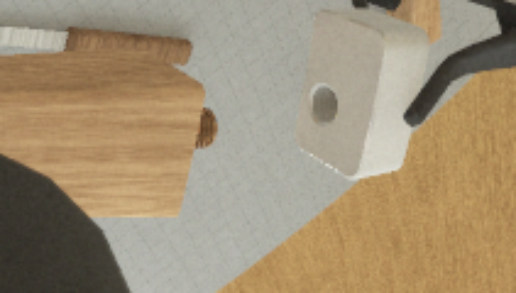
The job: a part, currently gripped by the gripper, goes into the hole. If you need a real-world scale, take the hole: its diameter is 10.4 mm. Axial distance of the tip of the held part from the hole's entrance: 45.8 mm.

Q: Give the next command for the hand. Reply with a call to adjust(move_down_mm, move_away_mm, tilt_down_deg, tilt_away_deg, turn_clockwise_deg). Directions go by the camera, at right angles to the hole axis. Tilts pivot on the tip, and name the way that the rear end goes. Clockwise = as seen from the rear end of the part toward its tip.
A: adjust(-2.4, 4.4, 4, -1, 0)
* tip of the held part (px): [206, 127]
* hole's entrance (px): [322, 104]
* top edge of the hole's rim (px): [320, 86]
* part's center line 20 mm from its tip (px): [136, 129]
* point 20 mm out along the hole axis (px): [271, 110]
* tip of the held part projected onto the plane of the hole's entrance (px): [334, 112]
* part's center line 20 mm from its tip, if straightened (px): [138, 135]
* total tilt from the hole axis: 4°
